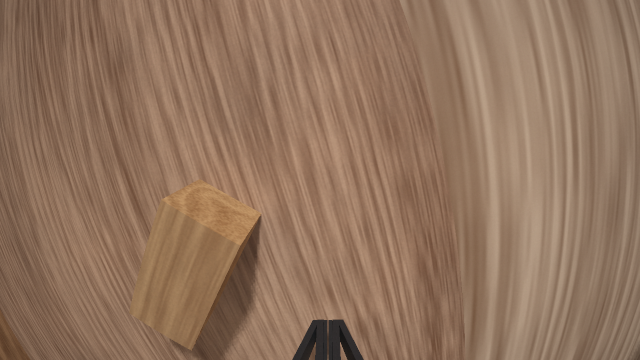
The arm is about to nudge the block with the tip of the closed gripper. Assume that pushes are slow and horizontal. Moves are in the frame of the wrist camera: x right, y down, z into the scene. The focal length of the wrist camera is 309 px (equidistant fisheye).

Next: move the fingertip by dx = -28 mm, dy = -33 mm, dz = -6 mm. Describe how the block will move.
It slides, and turns counterclockwise by about 35° (seen from above).

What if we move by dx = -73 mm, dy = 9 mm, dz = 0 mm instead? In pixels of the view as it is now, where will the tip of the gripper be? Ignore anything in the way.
(126, 328)

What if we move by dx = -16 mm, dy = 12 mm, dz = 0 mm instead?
(276, 356)
